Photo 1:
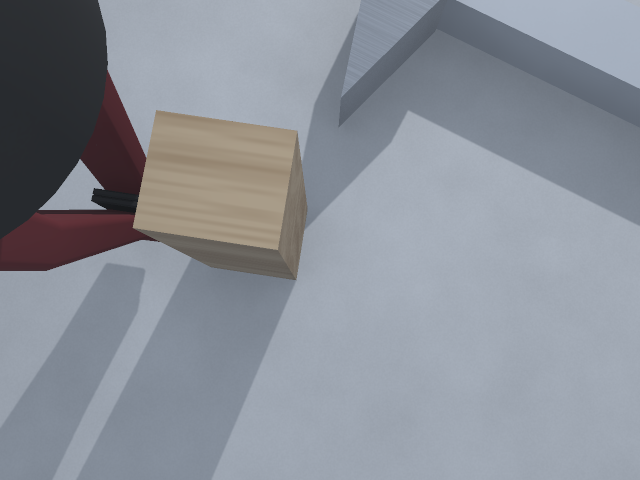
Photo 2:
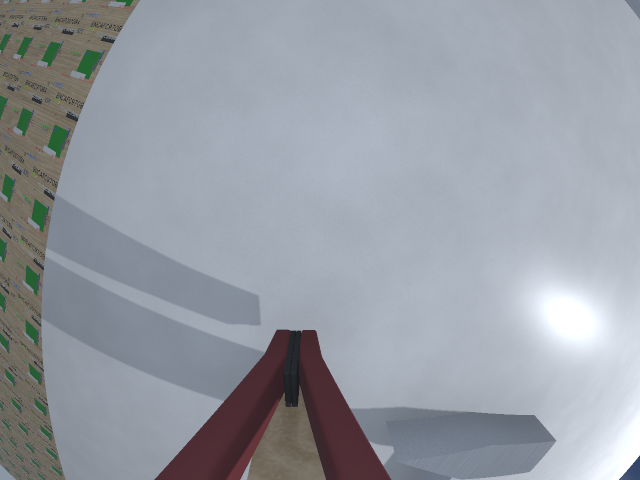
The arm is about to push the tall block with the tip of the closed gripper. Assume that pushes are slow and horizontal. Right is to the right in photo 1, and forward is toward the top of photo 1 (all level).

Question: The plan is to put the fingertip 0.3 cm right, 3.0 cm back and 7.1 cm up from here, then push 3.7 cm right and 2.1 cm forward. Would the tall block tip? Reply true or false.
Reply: true

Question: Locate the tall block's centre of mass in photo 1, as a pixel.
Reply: [243, 215]
